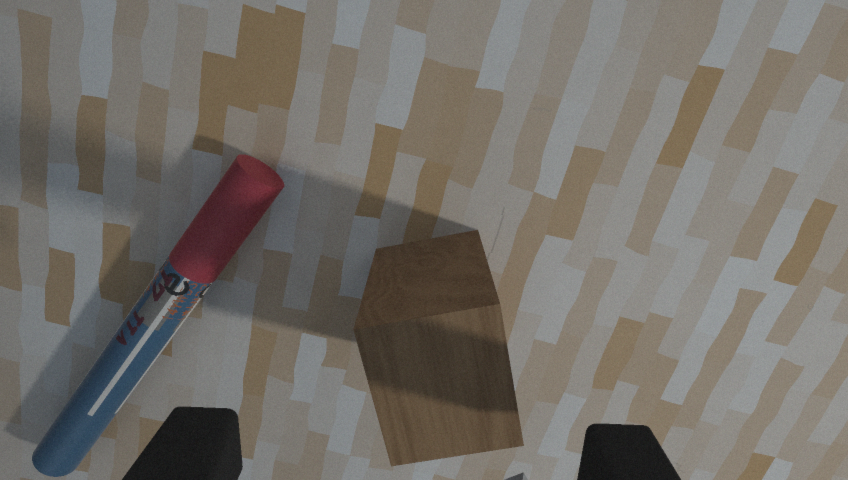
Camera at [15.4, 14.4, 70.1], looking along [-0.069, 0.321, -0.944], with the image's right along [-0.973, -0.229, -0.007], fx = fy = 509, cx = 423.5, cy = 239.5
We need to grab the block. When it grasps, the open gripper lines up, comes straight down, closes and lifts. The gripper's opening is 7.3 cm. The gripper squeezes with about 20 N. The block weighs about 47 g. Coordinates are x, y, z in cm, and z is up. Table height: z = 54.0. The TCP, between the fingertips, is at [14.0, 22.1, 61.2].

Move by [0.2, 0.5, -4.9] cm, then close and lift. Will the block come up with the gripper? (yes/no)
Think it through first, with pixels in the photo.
Open fingertips: [289, 339] and [525, 349]
Their height above the table: 2.3 cm
Way in: clear.
The fingers overlap it by 3.2 cm from their tips.
Width at the pads: 3.4 cm
Once gripped, the pads press on it head-on.
Weight: about 47 g
Center of mass: [439, 333], 0.7 cm horizontally from the middle of where it's gripped
The pads can hold that.
Answer: yes

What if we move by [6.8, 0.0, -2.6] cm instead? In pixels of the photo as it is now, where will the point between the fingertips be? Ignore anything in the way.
[155, 322]

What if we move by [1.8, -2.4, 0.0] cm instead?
[347, 332]

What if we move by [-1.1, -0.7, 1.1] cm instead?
[475, 470]
